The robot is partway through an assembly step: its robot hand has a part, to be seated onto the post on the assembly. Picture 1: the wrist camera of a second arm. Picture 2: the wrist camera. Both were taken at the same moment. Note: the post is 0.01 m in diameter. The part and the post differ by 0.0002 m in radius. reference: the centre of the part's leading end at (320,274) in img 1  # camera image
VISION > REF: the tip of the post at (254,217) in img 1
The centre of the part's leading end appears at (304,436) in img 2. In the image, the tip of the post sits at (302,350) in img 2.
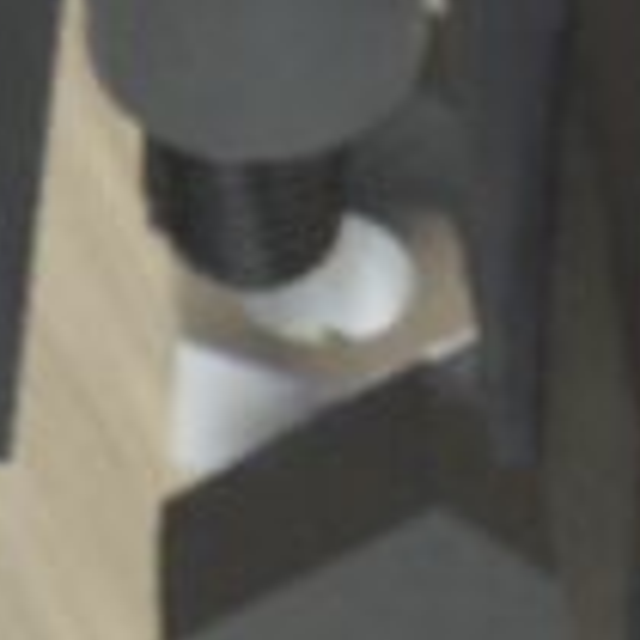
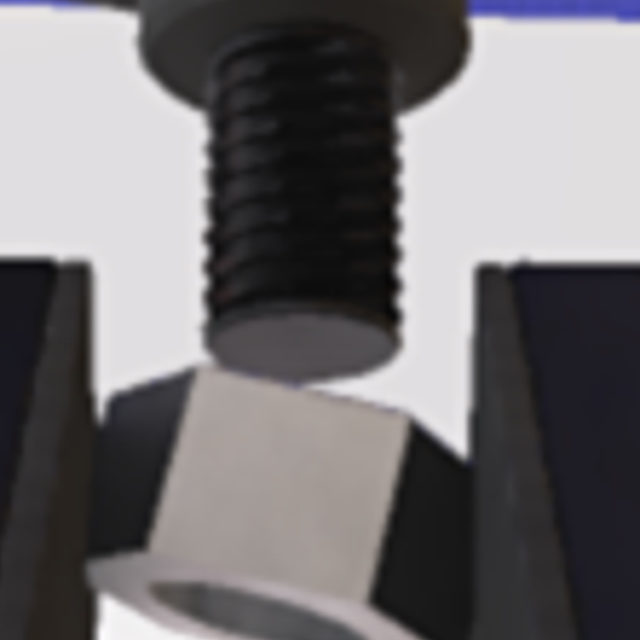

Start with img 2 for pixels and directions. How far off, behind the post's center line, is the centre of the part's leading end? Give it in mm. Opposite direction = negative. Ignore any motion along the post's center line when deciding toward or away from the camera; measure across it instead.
-4

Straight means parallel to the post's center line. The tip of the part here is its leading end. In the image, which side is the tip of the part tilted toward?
Right

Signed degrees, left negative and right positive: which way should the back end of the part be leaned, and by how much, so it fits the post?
+14°

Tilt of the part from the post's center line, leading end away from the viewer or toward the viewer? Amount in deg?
3° toward

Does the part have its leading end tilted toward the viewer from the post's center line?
Yes
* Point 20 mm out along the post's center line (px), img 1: (254,427)
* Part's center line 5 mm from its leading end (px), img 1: (315,344)
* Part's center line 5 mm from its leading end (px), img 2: (278,542)
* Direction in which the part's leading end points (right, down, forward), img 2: [0.24, -0.89, 0.37]
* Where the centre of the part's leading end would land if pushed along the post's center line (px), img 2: (305,322)
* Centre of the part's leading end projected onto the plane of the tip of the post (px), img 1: (321,212)

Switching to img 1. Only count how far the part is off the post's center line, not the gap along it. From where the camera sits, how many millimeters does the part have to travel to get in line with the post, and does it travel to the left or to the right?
4 mm, to the left

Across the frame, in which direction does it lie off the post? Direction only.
right
